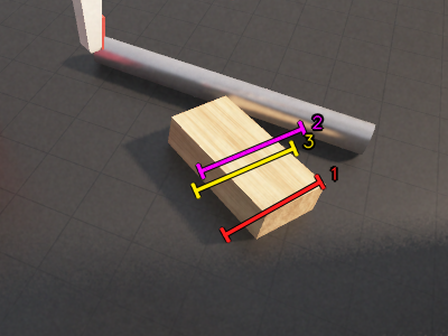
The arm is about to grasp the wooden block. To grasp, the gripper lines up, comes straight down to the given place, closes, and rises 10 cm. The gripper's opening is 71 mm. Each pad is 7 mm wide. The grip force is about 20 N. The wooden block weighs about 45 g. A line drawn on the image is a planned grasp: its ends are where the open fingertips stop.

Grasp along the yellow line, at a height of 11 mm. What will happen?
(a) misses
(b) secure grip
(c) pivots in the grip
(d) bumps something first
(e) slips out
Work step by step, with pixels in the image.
Open fingertips: [195, 190] and [293, 148]
Way in: clear.
The fingers overlap it by 10 mm from their tips.
Width at the pads: 40 mm
Once gripped, the pads press on it head-on.
Weight: about 45 g
Center of mass: [239, 161], 7 mm horizontally from the middle of where it's gripped
The pads can hold that.
Answer: b
